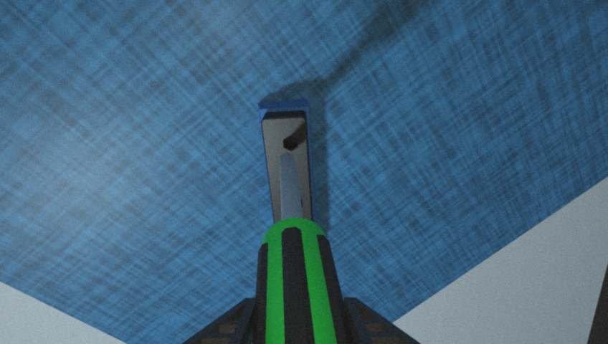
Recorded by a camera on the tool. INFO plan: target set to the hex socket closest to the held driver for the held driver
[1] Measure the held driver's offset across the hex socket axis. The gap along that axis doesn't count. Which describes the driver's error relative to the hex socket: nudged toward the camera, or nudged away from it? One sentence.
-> It's nudged away from the camera.
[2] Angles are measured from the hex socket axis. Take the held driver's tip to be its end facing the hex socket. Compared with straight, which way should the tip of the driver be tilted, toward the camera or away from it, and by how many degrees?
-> Toward the camera, 3.3°
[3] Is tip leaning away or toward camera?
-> away
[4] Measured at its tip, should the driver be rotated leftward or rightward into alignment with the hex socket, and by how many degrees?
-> Rightward, 6.0°
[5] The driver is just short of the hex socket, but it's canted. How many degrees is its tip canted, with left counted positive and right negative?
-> +6.0°
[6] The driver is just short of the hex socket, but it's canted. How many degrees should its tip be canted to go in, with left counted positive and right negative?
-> -6.0°
